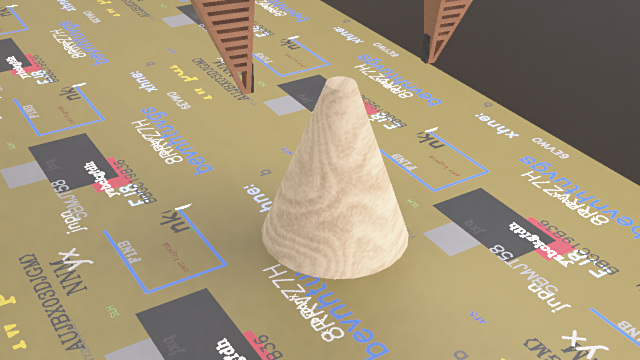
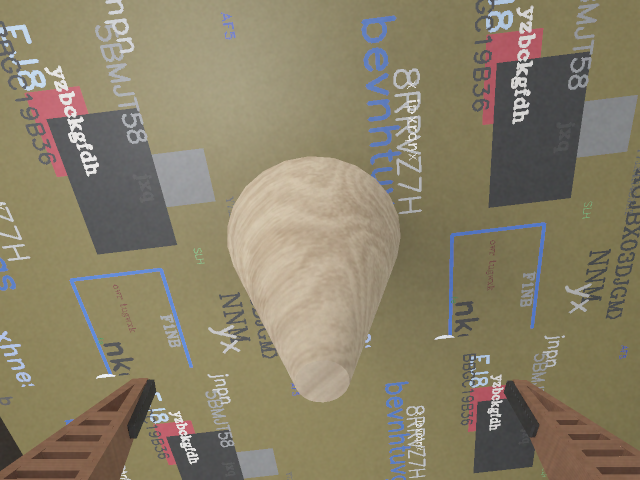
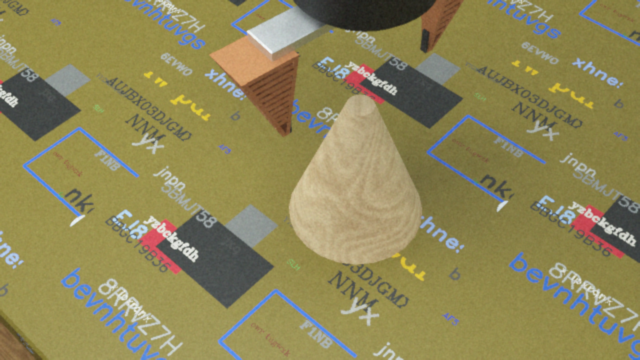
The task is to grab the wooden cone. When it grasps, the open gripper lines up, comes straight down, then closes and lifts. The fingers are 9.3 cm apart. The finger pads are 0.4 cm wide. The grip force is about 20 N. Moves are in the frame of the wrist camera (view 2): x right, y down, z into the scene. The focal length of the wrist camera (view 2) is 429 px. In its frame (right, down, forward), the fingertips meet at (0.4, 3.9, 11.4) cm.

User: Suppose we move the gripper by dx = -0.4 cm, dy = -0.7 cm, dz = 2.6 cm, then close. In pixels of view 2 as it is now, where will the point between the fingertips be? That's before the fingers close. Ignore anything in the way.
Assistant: (319, 335)

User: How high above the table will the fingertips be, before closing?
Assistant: 7.3 cm

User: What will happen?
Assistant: It's held firmly, and lifts cleanly.
